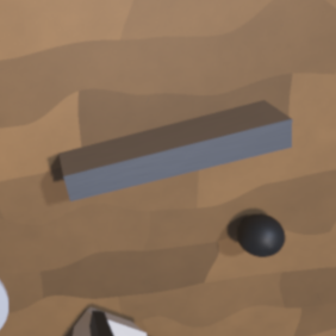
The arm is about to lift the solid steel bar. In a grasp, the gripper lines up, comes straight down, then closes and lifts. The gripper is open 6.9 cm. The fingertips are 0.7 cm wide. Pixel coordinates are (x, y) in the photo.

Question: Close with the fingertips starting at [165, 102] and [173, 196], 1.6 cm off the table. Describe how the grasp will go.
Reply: It's held firmly, and lifts cleanly.
